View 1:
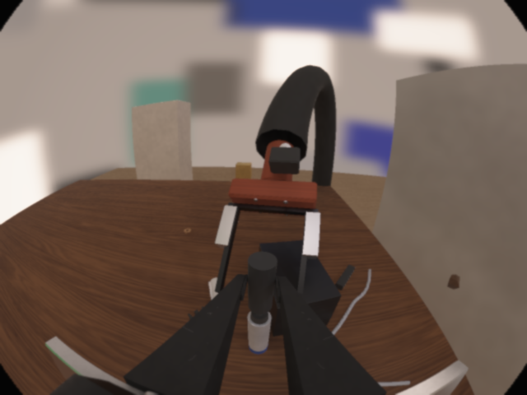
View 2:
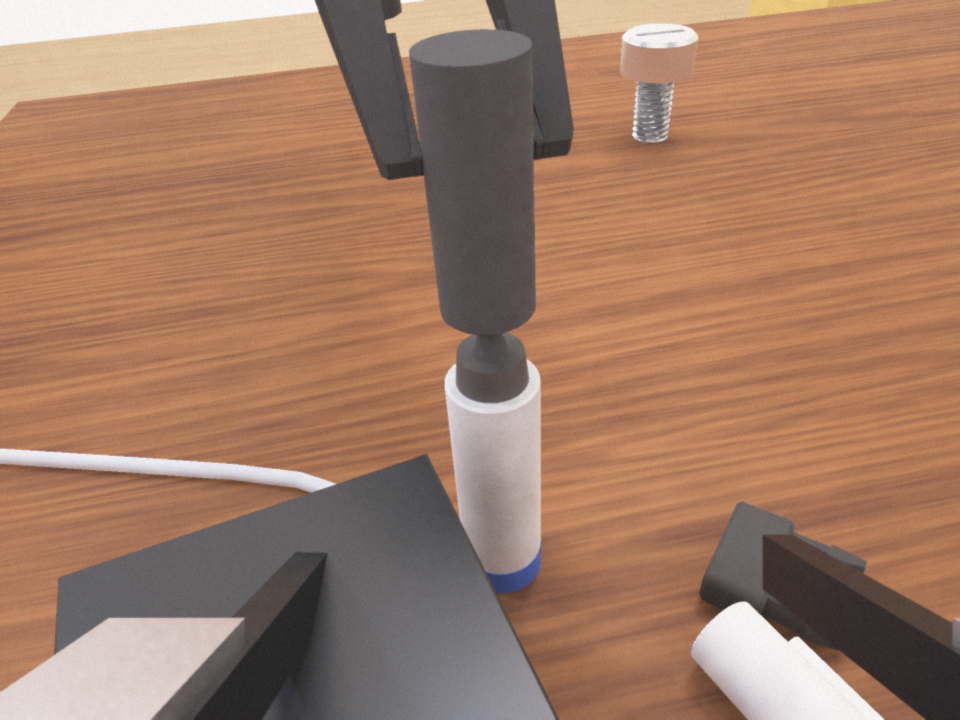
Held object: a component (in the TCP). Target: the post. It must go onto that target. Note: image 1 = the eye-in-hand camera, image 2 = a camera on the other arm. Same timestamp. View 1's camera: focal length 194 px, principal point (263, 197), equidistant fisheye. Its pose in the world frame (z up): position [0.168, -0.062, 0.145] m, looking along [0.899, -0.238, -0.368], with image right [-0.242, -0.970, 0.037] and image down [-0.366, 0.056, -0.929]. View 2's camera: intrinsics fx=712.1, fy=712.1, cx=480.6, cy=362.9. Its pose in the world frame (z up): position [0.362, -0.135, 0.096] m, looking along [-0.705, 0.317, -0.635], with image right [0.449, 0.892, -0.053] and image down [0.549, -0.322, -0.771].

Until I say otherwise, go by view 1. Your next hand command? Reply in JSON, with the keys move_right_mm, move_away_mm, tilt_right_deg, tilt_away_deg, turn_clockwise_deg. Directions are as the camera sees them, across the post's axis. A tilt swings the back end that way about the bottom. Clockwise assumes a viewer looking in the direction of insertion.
{"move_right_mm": -0.1, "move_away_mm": 0.0, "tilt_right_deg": -1, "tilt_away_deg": 0, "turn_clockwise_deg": 0}
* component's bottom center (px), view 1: (260, 305)
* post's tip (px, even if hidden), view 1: (259, 309)
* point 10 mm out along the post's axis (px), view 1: (260, 302)
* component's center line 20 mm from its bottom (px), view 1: (260, 289)
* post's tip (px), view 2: (489, 332)
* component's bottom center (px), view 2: (487, 307)
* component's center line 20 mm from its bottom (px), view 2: (481, 213)
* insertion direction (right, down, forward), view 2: [0.05, 0.77, 0.63]
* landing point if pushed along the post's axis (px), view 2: (489, 332)
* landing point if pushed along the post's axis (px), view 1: (259, 309)
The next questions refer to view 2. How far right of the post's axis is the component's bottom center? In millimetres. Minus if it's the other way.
-0.1
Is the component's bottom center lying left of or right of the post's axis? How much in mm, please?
0.1 mm left
